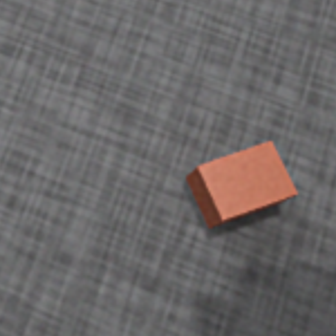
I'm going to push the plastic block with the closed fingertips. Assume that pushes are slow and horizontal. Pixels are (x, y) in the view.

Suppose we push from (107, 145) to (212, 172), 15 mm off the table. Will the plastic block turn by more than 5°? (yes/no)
no
